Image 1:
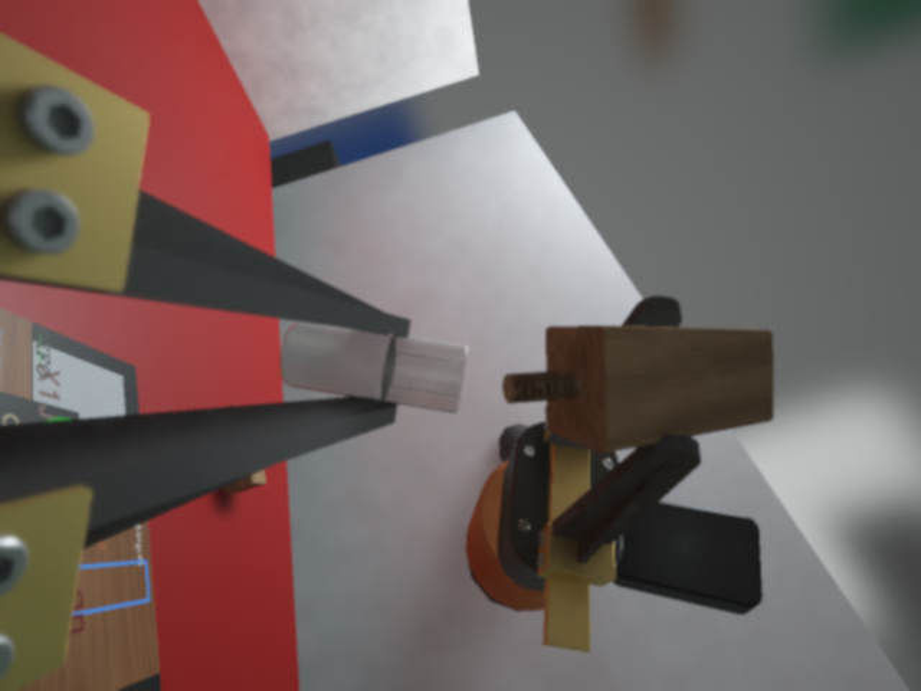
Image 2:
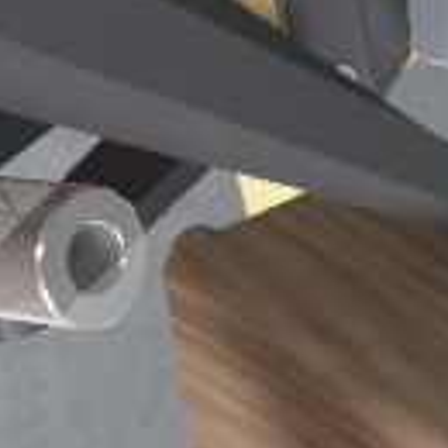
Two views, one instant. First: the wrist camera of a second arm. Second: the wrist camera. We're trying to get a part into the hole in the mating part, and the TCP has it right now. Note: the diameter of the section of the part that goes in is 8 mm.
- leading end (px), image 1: (507, 388)
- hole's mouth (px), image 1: (462, 380)
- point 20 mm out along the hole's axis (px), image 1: (537, 392)
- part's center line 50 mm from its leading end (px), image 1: (671, 377)
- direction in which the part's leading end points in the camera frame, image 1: [-0.96, 0.04, -0.29]
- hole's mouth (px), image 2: (96, 258)
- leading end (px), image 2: (193, 252)
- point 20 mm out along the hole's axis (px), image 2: (231, 275)
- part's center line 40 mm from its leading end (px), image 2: (425, 398)
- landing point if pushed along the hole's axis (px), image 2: (117, 243)
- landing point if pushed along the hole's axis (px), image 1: (462, 381)
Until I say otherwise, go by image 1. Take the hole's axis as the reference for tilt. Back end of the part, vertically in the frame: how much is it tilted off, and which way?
12°, up
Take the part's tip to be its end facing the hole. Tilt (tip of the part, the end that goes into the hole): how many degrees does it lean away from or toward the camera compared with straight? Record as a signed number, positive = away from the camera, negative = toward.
-17°
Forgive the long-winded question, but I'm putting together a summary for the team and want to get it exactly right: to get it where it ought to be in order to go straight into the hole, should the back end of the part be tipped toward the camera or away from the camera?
Toward
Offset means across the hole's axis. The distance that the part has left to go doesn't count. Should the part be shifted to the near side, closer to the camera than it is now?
No
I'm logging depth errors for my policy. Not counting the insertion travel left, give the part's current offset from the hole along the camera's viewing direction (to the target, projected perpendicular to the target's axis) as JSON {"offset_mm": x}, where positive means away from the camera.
{"offset_mm": -3.8}
